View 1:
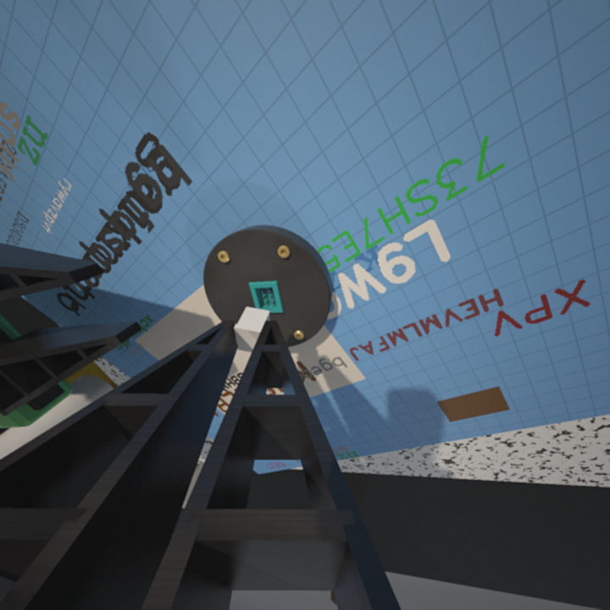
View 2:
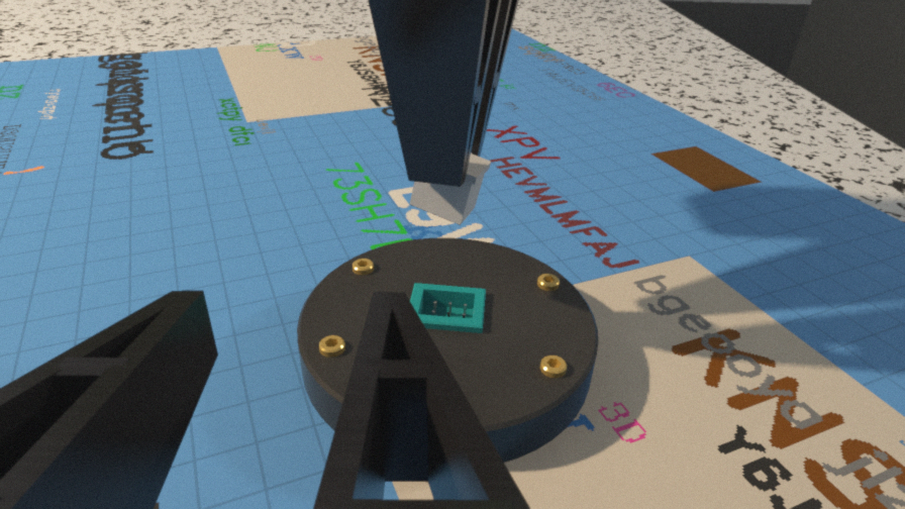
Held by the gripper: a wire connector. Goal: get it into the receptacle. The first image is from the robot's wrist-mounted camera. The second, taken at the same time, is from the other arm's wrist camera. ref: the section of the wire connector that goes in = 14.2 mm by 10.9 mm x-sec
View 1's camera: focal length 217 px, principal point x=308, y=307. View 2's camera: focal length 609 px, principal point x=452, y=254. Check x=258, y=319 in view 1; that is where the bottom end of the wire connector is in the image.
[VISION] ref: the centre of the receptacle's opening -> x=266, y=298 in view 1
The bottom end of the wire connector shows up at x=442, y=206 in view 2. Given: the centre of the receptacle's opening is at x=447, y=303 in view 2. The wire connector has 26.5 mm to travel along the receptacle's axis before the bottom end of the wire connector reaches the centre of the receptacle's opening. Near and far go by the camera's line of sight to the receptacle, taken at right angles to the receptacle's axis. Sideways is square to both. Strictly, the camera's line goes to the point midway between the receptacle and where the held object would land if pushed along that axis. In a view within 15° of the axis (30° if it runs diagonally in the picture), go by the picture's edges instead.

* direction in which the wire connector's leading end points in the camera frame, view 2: [-0.23, 0.80, 0.55]
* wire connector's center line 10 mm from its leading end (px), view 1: x=252, y=334
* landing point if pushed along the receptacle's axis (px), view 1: x=274, y=294

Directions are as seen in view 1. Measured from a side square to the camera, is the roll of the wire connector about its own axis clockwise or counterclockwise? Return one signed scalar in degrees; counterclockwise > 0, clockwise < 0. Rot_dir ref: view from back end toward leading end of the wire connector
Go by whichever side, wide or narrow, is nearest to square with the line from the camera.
+17.9

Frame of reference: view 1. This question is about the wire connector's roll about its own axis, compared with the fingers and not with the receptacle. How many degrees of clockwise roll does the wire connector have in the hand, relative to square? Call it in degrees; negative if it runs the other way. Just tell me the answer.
+6.4

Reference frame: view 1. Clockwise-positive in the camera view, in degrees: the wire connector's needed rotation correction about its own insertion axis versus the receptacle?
-15.8°
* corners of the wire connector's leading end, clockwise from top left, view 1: x=246, y=306, x=269, y=310, x=269, y=330, x=248, y=326

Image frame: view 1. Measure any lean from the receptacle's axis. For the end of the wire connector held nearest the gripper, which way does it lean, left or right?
right

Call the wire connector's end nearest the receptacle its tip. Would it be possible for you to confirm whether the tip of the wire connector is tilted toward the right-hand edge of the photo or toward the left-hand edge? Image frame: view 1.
It is tilted toward the left-hand edge.
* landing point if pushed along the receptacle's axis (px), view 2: x=440, y=289
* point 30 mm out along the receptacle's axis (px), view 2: x=450, y=207

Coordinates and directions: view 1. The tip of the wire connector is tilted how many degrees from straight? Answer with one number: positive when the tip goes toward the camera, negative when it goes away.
+8.4°

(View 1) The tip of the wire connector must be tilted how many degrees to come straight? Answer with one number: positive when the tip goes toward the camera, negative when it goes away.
-8.4°
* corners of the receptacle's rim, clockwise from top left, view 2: x=423, y=289, x=475, y=293, x=472, y=318, x=417, y=314

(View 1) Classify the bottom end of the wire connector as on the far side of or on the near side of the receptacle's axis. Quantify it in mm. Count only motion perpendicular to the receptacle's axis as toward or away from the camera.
near side, 6 mm
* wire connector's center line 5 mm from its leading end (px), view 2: x=446, y=190
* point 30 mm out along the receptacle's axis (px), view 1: x=245, y=327
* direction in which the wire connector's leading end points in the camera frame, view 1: [0.14, -0.66, 0.74]

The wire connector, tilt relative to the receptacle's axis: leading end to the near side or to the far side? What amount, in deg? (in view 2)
far side, 1.0°
